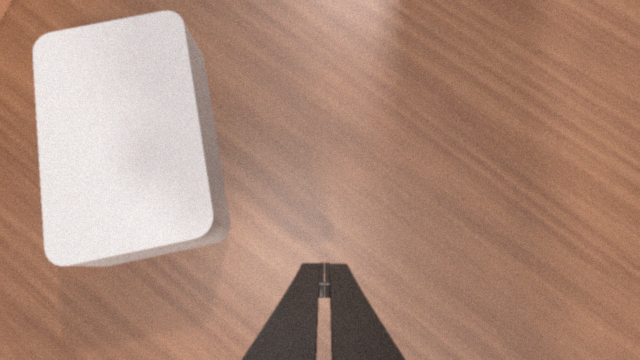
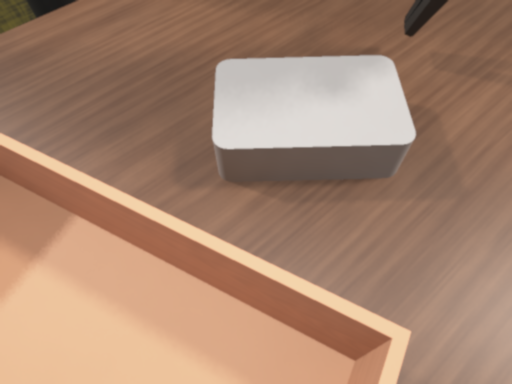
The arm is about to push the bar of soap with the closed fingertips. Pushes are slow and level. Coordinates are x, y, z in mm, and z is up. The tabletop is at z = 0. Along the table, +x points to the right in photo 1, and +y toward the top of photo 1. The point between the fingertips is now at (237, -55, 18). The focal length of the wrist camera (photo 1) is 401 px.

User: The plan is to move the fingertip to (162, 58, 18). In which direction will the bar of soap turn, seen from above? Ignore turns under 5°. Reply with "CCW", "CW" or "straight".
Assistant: CCW

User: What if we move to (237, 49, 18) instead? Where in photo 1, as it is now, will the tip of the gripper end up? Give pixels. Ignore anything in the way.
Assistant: (323, 19)

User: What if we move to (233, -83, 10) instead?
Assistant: (313, 346)

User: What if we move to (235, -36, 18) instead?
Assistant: (318, 219)

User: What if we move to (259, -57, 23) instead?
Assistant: (387, 275)
